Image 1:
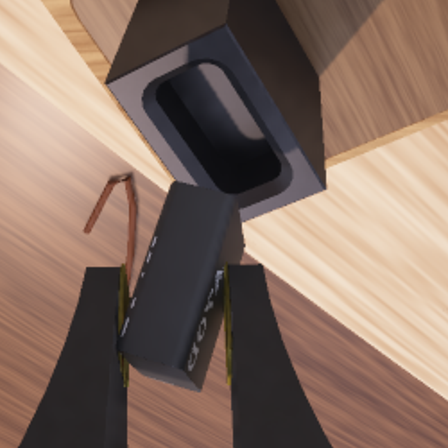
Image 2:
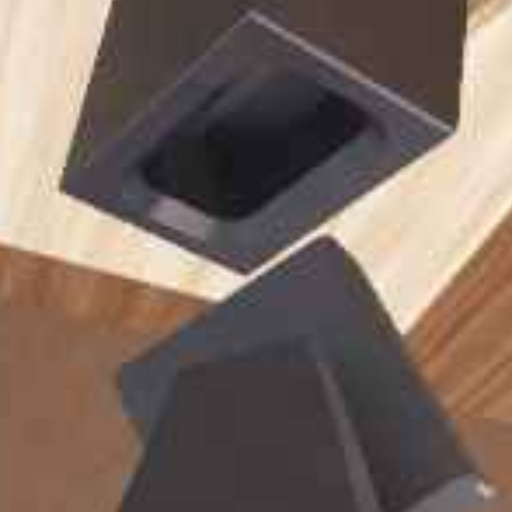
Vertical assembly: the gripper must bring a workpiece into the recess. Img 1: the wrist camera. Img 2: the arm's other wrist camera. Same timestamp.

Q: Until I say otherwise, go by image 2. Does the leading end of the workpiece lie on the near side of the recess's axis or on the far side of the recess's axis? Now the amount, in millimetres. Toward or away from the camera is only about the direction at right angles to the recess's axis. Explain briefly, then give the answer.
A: Image 2: leading end at x=238, y=321, recess at x=247, y=165
Image 1: leading end at x=210, y=217, recess at x=219, y=139
Let g be the gap along the axis, d the offset away from image 2's camera, and s the offset to the right in image 2
s ≈ 1.9 mm
In image 2 it looks 14.1 mm out along the axis: 0.81 g + 0.59 d - 0.01 s = 14.1
In image 1 it looks 0.3 mm across the axis (right is positive): -0.89 d - 0.45 s = 0.3
Solving: g = 18.4 mm, d = -1.3 mm
Answer: 1.3 mm to the near side
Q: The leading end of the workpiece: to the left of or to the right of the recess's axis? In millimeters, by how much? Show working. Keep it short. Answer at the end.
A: Leading end at x=238, y=321, recess at x=247, y=165
Gap along the axis ≈ 18.3 mm
Pushed straight in, it lands at x=267, y=161
Its miss has a component of 19.1 px right
Scale that way ≈ 10.22 px/mm
Offset = 19.1 / 10.22 = 1.9 mm
Answer: 1.9 mm right
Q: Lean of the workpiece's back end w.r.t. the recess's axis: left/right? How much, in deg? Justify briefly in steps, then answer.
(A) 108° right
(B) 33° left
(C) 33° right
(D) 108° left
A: Leading end at x=238, y=321
10 mm back along its center line: x=285, y=410
If it were straight, that would be at x=220, y=420
The difference has a component of 61.9 px right
At about 11.56 px/mm, that's 61.9 / 11.56 = 5.4 mm
Its back end leans asin(5.4 / 10) = 33° that way, so its leading end points left
Answer: C
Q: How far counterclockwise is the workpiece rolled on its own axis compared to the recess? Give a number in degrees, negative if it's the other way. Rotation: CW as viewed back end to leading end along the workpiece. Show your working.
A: Across its leading end, its midline runs from x=131, y=392 to x=346, y=249
Matched to the recess, that would run from x=177, y=398 to x=306, y=236
So it's rolled about 31° clockwise
Answer: -31
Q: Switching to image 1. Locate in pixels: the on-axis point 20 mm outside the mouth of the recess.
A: x=209, y=213
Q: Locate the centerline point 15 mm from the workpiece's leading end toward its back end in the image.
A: x=181, y=308
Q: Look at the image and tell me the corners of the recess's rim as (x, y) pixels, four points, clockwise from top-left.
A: x=146, y=95, x=213, y=63, x=288, y=180, x=224, y=206
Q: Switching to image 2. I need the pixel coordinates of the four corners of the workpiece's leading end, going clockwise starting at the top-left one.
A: x=103, y=378, x=326, y=229, x=364, y=267, x=157, y=405
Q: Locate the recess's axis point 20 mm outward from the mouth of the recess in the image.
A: x=213, y=340
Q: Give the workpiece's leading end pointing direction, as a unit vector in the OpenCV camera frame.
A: [-0.48, -0.76, 0.44]
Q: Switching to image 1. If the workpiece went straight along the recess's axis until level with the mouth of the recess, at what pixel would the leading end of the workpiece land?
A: x=219, y=149
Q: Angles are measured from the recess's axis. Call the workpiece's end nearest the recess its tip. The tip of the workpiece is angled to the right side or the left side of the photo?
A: It is angled to the right side.
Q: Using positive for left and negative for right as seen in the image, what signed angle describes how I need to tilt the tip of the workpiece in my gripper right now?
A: 10°
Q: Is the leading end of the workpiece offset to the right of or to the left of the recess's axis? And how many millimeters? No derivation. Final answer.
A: 0.3 mm right
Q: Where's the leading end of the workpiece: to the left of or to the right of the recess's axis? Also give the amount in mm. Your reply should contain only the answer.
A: 0.3 mm right
